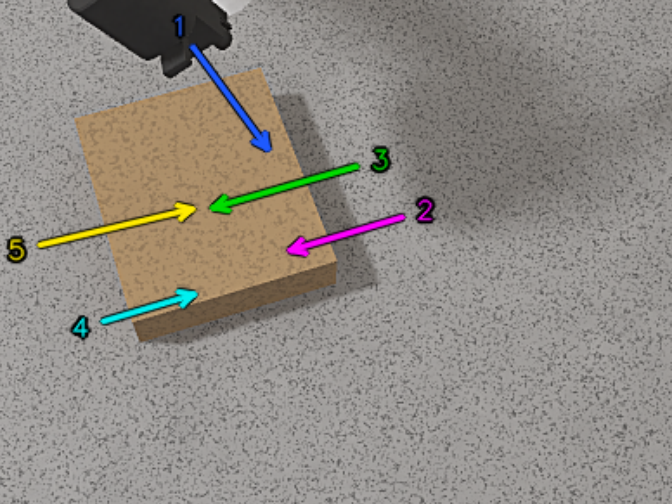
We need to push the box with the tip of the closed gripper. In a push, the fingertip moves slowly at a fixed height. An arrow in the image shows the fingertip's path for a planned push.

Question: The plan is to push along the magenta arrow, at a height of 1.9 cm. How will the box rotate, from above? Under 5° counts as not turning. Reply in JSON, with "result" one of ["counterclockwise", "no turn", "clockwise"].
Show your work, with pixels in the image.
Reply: The push goes from [402, 217] to [290, 250].
In the image, it goes mostly left.
The center of mass is at [202, 199]. Projected to the push's height, it's at [201, 195].
The push's line passes below the center of mass.
Pushing left, below the center of mass, turns it clockwise.
Answer: {"result": "clockwise"}
